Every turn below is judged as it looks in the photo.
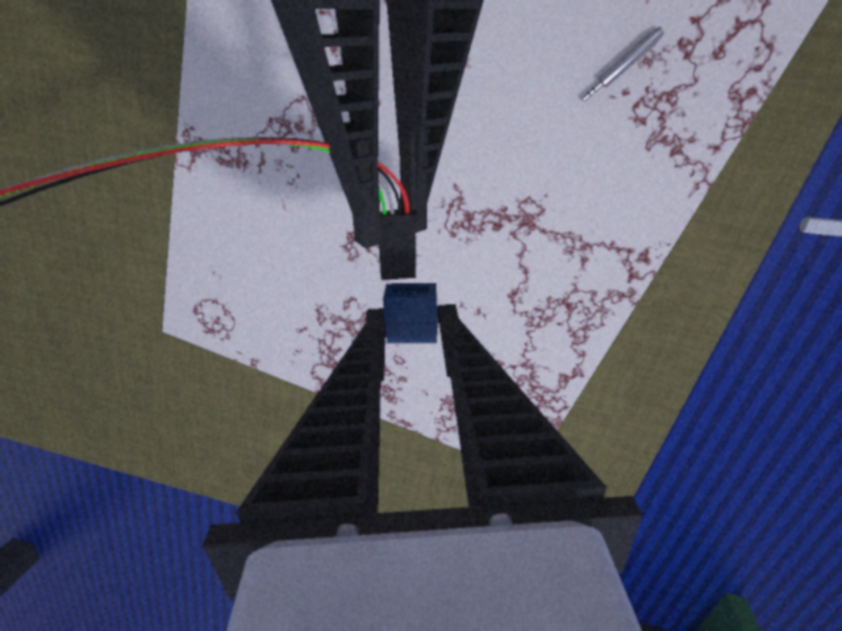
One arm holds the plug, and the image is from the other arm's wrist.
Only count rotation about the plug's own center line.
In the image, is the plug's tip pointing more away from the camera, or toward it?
away
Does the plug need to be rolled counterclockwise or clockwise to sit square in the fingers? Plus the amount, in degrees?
28° counterclockwise
